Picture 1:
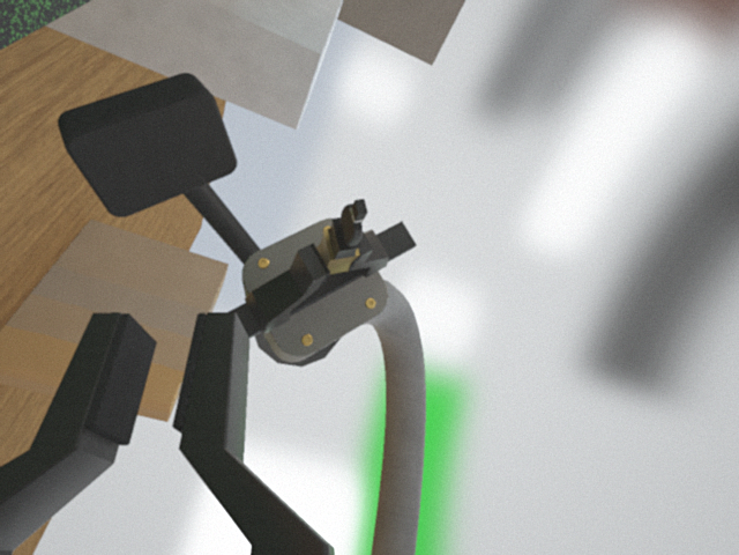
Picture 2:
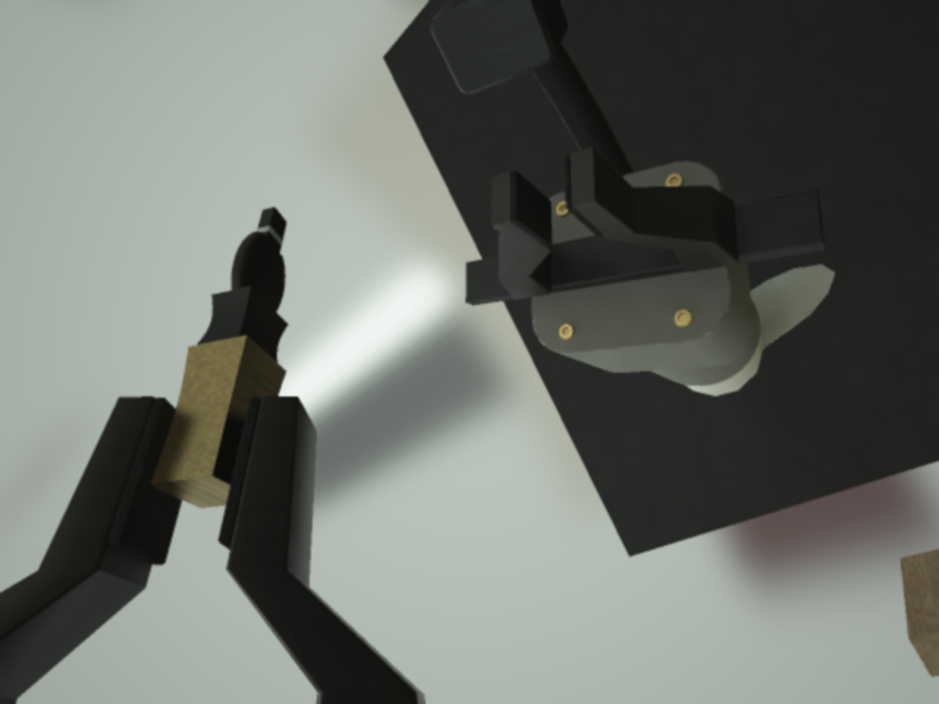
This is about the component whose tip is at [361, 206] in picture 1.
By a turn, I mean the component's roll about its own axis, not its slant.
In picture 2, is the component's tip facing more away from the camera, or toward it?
away
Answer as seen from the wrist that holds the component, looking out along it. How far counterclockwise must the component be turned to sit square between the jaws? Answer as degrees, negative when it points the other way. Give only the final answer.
-17.1
